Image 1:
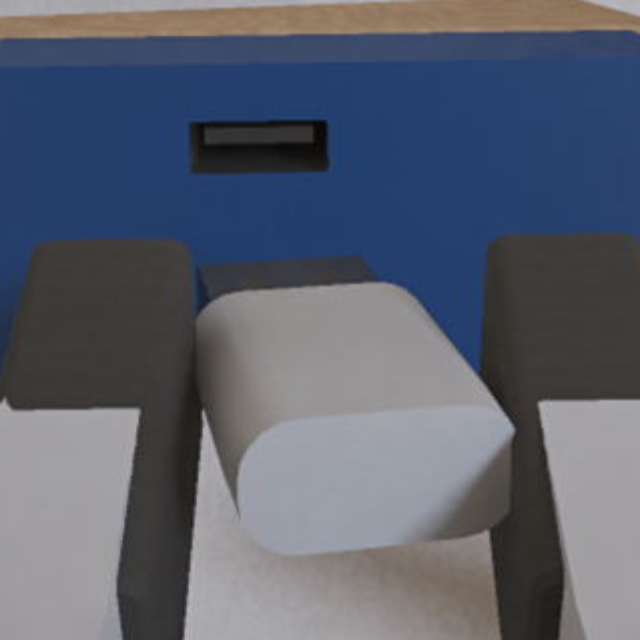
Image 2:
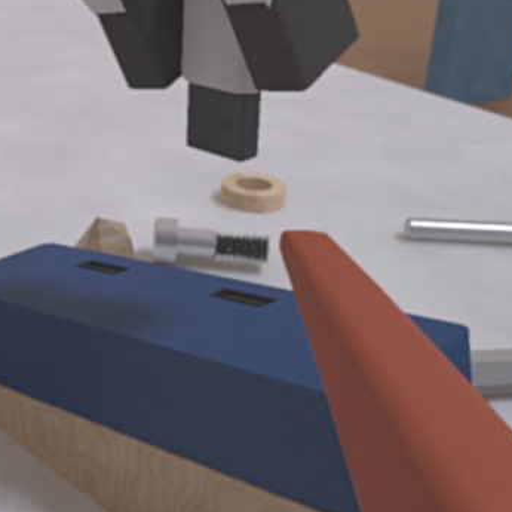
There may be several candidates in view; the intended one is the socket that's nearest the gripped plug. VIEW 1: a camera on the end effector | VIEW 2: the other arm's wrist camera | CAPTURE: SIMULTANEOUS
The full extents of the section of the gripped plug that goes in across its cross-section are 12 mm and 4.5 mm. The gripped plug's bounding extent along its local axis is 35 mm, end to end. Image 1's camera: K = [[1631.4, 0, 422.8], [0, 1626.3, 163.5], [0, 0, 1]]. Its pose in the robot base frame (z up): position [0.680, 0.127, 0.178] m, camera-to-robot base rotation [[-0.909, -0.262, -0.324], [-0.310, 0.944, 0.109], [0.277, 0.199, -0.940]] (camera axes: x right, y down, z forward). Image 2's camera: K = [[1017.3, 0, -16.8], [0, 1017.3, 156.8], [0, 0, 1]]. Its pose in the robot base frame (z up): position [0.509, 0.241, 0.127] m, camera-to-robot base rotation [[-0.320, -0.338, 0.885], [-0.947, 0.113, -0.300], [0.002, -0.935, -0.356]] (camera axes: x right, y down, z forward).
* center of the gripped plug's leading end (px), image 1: (280, 288)
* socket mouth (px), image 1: (258, 147)
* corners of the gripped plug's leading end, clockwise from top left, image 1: (195, 264), (361, 253), (362, 312), (197, 324)
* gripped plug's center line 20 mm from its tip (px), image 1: (330, 382)
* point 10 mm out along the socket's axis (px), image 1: (253, 171)
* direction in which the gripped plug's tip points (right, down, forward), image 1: [-0.24, -0.21, 0.95]
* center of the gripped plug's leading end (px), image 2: (221, 151)
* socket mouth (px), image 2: (242, 297)
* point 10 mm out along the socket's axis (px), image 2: (236, 243)
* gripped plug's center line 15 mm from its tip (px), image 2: (225, 65)
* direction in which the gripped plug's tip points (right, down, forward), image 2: [0.03, 0.94, 0.33]
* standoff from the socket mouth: 28.0 mm
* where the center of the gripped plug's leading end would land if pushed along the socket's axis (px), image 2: (236, 308)
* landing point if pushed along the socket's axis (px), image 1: (290, 199)
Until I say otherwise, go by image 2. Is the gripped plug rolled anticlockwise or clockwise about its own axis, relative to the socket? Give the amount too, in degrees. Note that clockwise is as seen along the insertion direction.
0 deg
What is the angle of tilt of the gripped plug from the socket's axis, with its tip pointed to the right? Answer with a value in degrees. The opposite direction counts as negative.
-8
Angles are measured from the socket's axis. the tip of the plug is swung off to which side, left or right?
left
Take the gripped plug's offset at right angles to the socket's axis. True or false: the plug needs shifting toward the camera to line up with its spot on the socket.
False
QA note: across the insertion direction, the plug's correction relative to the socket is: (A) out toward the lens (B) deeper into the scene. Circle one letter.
B
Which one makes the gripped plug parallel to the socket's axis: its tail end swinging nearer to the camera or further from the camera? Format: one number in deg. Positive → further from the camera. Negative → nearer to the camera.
7
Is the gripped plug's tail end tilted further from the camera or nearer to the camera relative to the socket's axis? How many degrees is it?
7 deg nearer
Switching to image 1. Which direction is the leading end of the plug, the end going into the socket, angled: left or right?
left
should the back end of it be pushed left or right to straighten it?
left
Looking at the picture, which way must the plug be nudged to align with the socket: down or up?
Up
